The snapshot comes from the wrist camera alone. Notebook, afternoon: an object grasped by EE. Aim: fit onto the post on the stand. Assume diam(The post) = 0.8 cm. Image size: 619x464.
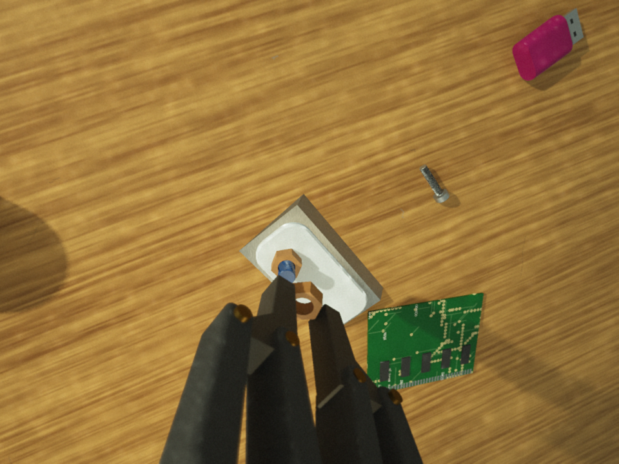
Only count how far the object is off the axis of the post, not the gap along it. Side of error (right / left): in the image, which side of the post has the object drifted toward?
Right
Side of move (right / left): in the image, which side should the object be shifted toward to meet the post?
Left
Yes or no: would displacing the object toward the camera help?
No
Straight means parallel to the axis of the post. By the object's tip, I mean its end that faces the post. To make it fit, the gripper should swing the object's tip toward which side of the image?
Left
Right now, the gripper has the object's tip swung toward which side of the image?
Right
